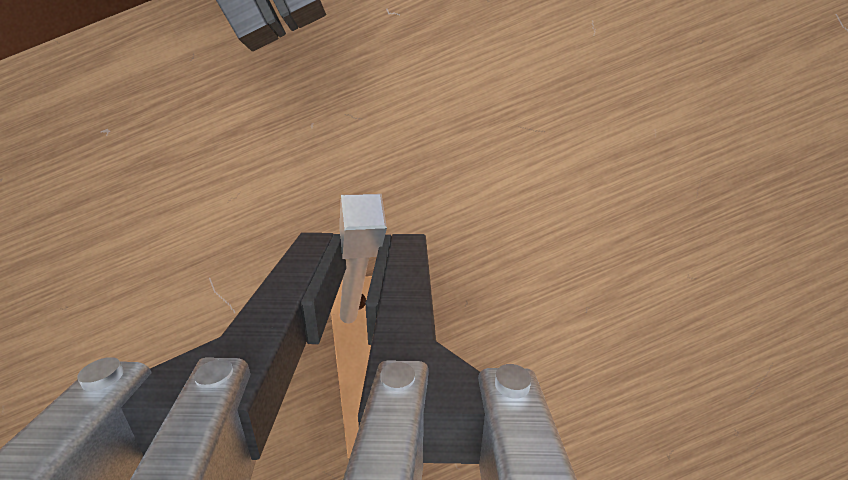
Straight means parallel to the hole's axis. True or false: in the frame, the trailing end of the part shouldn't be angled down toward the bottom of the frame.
False

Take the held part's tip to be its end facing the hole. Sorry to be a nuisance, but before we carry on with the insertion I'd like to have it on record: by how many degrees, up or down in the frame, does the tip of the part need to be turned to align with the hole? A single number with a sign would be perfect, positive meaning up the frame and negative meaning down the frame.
+23°

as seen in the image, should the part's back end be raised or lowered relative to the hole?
it should be lowered.

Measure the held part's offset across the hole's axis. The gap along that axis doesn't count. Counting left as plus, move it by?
-0.9 mm

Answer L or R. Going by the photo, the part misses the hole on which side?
L

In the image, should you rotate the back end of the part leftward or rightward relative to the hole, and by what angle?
Leftward, 12°

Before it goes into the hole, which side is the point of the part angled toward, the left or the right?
It's angled toward the left.

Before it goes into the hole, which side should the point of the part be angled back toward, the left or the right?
It should be angled back toward the right.

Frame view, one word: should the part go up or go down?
up
